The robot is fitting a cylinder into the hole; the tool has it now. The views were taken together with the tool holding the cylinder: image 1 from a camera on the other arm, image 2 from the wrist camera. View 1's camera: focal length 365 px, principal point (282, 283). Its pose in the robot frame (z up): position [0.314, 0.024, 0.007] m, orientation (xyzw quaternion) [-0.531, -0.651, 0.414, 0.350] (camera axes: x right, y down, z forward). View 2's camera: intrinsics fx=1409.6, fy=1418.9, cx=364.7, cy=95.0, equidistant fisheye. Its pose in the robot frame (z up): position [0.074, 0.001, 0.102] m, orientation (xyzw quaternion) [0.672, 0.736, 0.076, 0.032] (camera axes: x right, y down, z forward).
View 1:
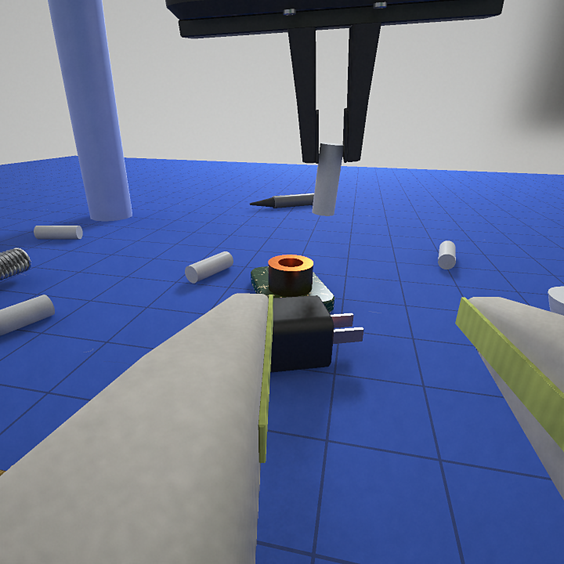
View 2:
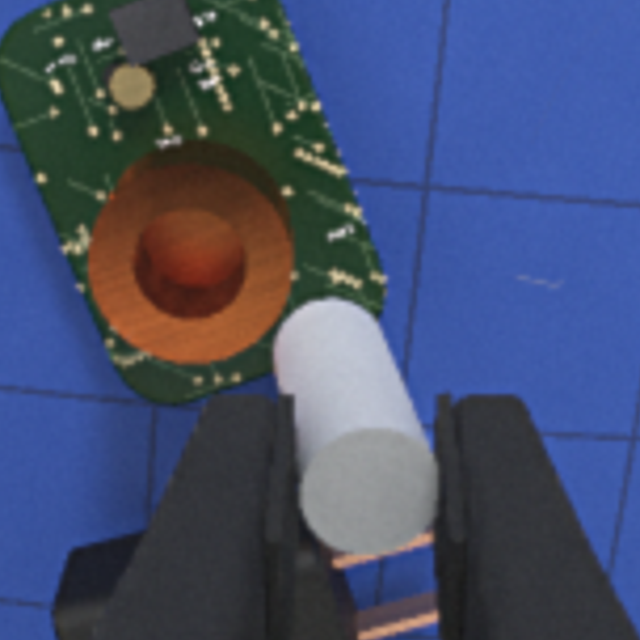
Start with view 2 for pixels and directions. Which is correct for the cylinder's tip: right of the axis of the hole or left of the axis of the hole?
right
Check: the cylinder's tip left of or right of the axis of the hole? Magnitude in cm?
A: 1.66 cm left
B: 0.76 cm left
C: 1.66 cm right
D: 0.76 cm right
C
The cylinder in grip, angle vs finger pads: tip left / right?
left
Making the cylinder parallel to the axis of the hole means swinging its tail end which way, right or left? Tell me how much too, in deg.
4° left
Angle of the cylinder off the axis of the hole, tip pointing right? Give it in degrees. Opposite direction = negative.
-4
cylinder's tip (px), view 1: (323, 213)
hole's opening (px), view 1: (290, 262)
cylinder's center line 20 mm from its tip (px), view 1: (328, 174)
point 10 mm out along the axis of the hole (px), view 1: (291, 245)
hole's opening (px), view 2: (189, 265)
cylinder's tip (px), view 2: (329, 352)
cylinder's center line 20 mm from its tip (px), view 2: (351, 426)
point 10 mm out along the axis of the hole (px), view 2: (184, 288)
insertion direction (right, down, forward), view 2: [-0.06, -0.15, 0.99]
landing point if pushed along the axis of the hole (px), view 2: (322, 274)
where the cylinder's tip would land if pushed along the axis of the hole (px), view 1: (319, 264)
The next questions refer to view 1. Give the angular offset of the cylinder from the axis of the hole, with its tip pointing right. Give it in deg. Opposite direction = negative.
-4
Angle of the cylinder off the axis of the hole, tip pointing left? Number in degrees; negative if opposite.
4
